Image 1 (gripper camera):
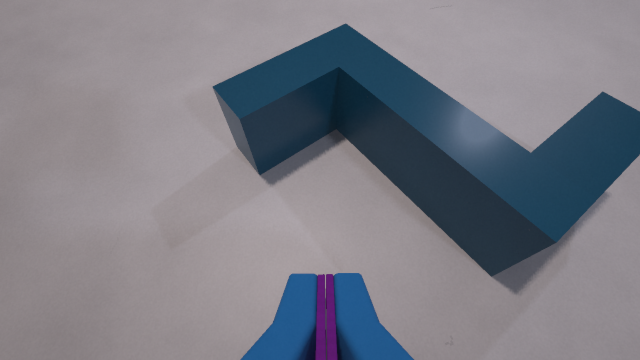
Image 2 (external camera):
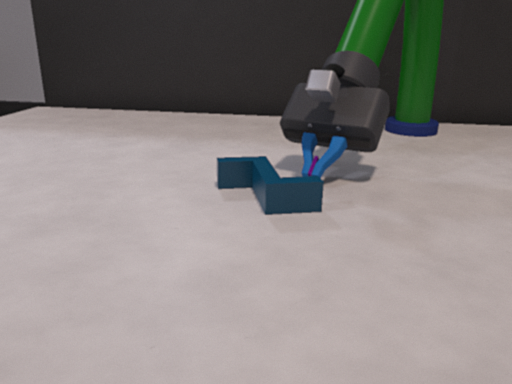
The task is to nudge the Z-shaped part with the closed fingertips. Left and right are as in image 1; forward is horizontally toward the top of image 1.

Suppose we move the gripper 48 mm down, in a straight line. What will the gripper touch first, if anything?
The table

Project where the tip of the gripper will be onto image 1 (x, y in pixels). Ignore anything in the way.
[325, 316]

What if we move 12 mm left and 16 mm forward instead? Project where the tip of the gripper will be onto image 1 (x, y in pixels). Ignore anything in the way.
[284, 236]

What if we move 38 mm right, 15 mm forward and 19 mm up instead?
[481, 210]

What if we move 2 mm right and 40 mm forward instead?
[331, 169]

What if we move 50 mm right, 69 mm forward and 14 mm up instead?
[466, 76]
